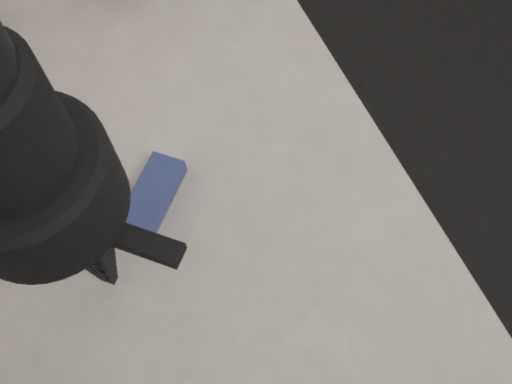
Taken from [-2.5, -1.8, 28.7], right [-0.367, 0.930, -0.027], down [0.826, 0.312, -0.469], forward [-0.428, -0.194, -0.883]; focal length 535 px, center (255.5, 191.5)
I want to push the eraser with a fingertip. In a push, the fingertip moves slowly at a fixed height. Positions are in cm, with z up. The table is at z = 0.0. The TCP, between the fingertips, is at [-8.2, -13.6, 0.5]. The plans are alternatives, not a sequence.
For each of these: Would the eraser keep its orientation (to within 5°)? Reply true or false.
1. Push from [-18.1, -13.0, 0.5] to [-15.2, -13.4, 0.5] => true
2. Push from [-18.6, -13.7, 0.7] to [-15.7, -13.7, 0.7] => true
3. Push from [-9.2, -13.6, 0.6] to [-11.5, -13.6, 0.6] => true
